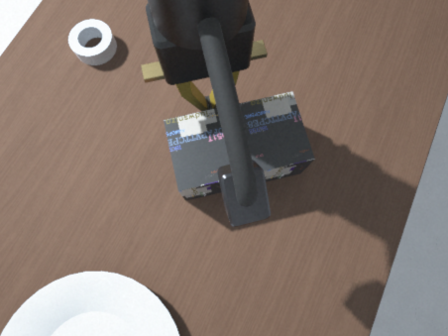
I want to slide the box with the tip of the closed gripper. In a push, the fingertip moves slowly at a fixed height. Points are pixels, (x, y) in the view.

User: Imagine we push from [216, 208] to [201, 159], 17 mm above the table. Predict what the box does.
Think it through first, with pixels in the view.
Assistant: In the view, it goes mostly up.
The center of mass is at [236, 148].
The push's line passes left of the center of mass.
Pushing up, left of the center of mass, turns it clockwise.
Answer: It slides, and turns clockwise by about 30° (seen from above).
